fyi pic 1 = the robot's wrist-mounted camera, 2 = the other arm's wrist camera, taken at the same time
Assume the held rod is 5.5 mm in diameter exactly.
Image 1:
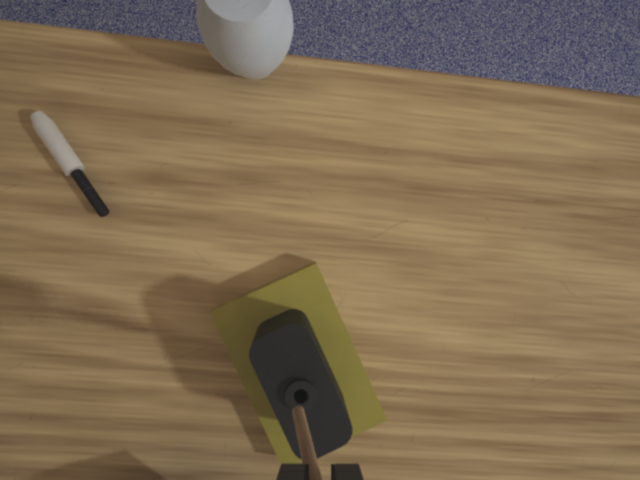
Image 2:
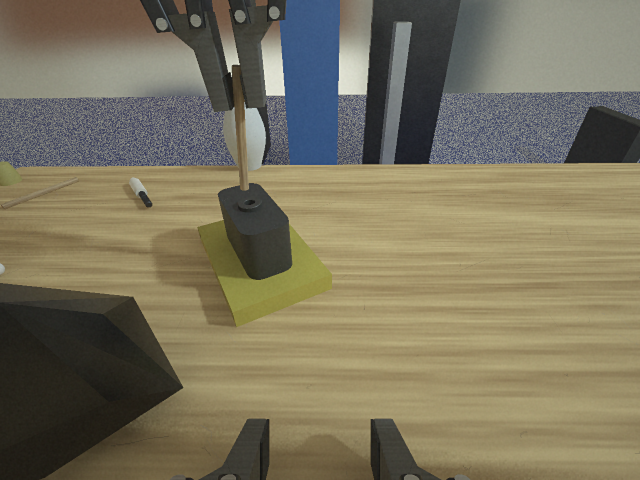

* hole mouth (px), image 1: (300, 396)
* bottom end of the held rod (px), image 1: (298, 411)
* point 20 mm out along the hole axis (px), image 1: (301, 416)
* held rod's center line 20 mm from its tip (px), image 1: (303, 435)
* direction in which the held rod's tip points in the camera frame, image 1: [-0.17, -0.08, 0.98]
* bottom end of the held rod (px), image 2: (244, 188)
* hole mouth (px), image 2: (249, 202)
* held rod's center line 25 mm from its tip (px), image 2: (242, 151)
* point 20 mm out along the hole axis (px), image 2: (244, 174)
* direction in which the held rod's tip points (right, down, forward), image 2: [-0.09, 0.78, 0.62]
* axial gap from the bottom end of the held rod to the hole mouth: 11.0 mm
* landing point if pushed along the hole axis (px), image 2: (247, 203)
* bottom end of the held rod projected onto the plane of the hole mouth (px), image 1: (297, 400)
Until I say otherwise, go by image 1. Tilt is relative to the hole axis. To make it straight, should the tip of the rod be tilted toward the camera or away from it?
The tip should be tilted 3° away from the camera.
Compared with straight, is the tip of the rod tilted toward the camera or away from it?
The tip is tilted 3° toward the camera.
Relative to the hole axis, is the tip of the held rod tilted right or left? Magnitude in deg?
6 degrees left
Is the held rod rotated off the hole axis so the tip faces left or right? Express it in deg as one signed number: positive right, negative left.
-6
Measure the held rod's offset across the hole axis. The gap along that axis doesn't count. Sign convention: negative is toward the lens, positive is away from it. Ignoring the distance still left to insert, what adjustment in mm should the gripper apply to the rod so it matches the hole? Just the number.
-1.9
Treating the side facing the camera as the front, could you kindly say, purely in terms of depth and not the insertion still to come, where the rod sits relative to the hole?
Behind it
